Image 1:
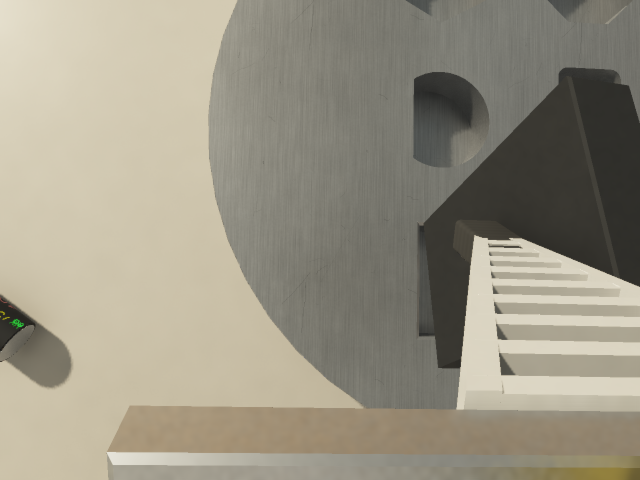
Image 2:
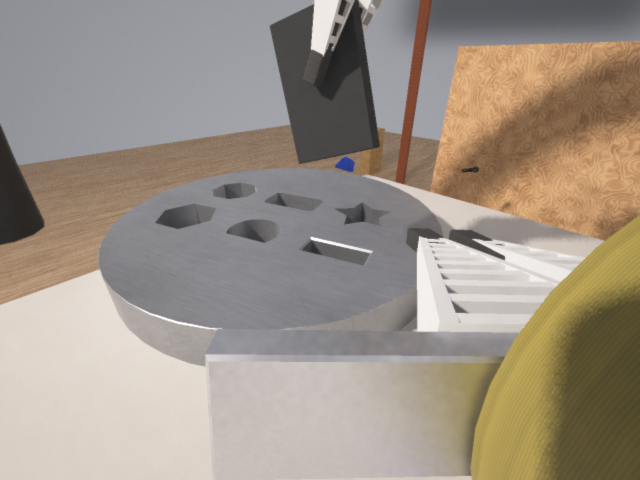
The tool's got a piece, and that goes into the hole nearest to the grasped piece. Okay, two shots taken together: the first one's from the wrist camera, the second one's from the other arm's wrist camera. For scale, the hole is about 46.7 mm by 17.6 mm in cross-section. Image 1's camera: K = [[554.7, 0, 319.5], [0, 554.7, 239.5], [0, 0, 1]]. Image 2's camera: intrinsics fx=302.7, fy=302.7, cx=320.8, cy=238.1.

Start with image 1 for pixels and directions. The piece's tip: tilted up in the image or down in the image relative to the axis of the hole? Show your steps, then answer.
Tip at (451, 293)
50 mm back along its center line: (558, 222)
If it were straight, that would be at (528, 292)
The difference has a component of 71.4 px up in the image
At about 4.93 px/mm, that's 71.4 / 4.93 = 14.5 mm
Its back end leans asin(14.5 / 50) = 17° that way, so its tip points down in the image
Answer: Down
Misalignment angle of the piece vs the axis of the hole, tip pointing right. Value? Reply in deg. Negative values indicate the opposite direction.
-10
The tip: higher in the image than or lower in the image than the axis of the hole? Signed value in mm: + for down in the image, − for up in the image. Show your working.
Tip at (451, 293), hole at (440, 280)
Gap along the axis ≈ 72.1 mm
Pushed straight in, it lands at (399, 294)
Its miss has a component of 13.4 px down in the image
Scale that way ≈ 2.4 px/mm
Offset = 13.4 / 2.4 = 5.6 mm
Answer: 5.6
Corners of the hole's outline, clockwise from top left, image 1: (420, 224), (461, 226), (461, 337), (419, 336)
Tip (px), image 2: (338, 155)
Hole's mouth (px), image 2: (335, 250)
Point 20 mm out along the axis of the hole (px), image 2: (336, 225)
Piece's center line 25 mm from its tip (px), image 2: (329, 107)
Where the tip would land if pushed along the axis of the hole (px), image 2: (334, 265)
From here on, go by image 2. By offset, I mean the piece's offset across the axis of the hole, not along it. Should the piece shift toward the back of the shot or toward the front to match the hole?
Toward the back
